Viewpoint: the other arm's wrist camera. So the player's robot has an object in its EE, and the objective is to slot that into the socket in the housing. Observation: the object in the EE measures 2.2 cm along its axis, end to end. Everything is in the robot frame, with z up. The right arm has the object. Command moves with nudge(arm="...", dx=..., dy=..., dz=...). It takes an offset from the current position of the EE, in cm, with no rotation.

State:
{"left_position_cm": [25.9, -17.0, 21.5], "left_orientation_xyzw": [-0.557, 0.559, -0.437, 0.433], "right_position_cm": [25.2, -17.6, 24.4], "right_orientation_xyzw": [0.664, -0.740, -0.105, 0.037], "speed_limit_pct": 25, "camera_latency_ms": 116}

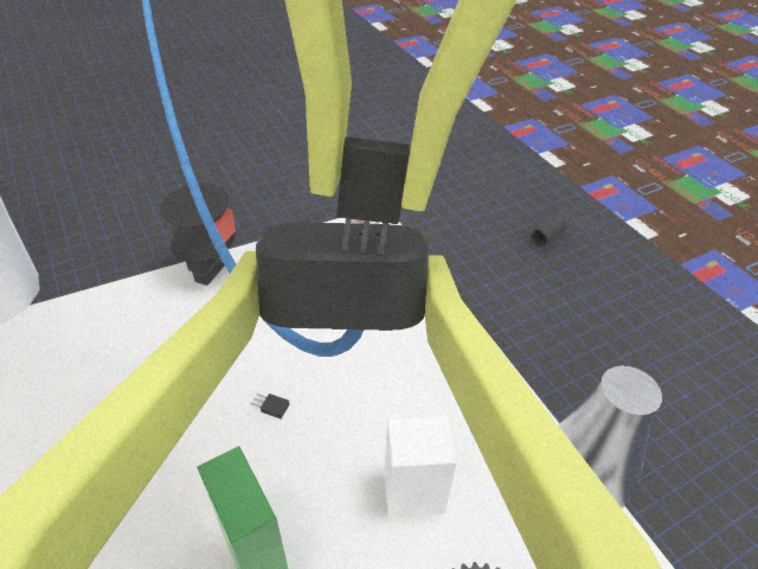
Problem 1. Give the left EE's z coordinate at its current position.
21.5
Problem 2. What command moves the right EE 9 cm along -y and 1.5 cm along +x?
nudge(arm="right", dx=1.5, dy=-9.0, dz=0.0)
